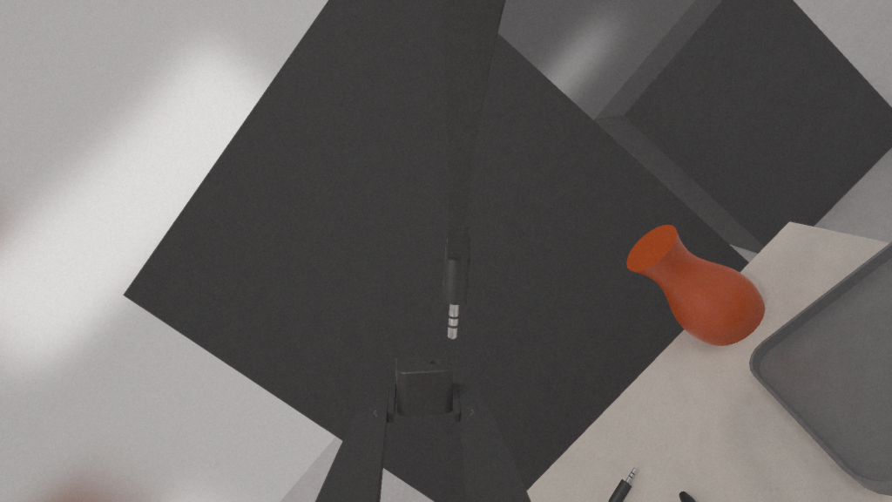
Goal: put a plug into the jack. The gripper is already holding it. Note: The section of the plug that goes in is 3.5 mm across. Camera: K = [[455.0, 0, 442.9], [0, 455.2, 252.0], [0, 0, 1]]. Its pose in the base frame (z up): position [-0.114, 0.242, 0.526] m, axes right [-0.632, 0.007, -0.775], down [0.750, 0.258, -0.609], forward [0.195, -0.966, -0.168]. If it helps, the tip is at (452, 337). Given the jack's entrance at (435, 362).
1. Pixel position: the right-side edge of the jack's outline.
(440, 362)
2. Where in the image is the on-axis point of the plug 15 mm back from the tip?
(454, 298)
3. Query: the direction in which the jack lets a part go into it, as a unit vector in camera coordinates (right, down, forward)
[0.01, 0.99, 0.13]
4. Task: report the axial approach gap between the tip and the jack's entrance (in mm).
8
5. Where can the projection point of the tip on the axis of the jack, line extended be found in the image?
(434, 342)
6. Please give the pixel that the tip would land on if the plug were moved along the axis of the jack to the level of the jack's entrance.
(452, 357)
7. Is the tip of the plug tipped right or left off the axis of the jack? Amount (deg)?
5° left
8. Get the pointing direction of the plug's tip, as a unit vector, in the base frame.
[0.81, 0.09, -0.58]
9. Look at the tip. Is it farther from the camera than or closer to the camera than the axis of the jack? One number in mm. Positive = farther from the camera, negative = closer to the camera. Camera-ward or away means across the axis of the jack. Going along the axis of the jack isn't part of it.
5
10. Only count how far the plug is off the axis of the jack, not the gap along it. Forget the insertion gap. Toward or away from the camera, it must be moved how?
Toward the camera
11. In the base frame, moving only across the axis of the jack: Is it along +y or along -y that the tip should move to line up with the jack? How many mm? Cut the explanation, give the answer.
5 mm +y
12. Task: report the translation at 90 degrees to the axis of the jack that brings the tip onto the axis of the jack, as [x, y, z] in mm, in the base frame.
[3.6, 4.8, 5.3]
